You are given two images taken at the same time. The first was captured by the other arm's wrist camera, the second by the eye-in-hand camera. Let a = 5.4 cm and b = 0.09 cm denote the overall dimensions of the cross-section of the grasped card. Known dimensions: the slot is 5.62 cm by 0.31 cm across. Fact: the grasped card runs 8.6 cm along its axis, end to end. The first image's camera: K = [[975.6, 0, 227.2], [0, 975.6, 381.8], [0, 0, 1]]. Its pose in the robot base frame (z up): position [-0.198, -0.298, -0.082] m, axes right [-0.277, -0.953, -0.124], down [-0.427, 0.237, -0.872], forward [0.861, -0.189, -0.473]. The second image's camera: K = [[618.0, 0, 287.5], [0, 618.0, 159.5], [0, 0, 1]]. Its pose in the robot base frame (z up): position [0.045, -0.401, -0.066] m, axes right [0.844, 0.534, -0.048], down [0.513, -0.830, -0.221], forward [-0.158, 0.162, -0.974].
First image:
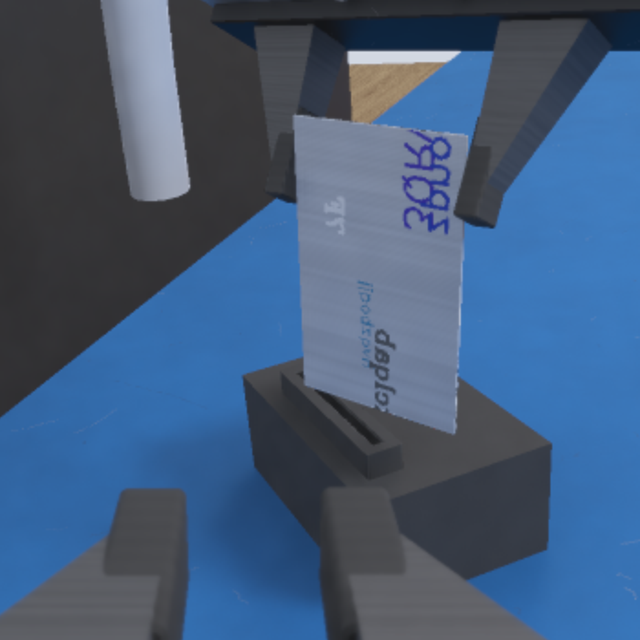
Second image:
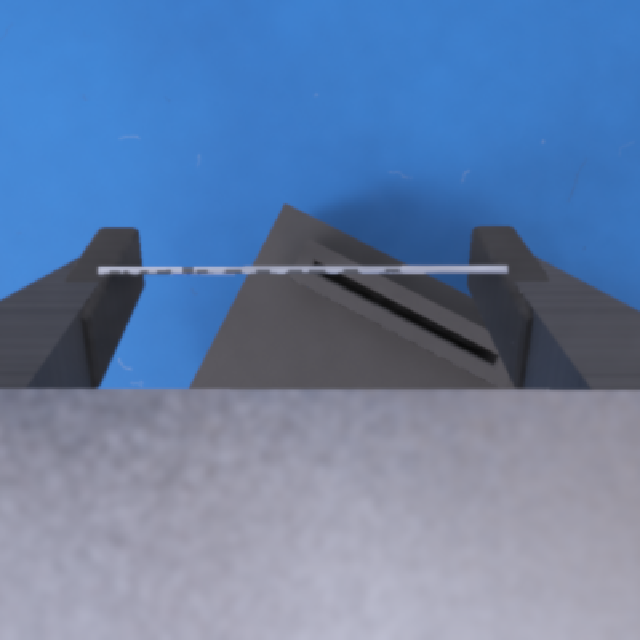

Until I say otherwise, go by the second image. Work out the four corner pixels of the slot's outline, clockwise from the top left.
[315, 260], [499, 355], [494, 365], [310, 269]
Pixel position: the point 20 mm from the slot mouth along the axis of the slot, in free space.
[413, 313]
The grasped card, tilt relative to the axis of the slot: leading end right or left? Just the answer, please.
right
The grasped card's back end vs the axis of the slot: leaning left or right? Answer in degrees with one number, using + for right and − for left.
-2
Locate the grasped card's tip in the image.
[318, 271]
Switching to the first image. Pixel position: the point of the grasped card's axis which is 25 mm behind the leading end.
[375, 334]
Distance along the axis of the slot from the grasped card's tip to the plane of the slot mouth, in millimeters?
10.5 mm
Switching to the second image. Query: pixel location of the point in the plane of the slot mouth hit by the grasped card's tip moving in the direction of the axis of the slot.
[318, 273]
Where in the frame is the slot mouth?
[402, 311]
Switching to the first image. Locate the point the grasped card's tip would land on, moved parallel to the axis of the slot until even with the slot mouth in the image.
[377, 437]
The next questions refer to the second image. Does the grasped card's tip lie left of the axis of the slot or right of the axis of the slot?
left
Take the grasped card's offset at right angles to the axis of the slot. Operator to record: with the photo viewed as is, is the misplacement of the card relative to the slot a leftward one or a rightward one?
Leftward
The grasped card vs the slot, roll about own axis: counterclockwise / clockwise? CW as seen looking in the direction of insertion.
counterclockwise
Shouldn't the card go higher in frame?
No
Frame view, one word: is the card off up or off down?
up
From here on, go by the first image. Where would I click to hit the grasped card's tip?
[375, 408]
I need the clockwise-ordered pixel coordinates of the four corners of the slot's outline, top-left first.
[296, 371], [304, 369], [381, 441], [373, 444]
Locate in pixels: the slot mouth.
[336, 403]
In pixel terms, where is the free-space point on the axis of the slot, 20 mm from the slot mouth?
[331, 350]
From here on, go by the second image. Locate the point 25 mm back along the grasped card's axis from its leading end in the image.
[315, 271]
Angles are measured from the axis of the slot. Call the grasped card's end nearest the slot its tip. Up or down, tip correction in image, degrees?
Down 2°
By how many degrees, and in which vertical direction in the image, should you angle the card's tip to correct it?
2° down
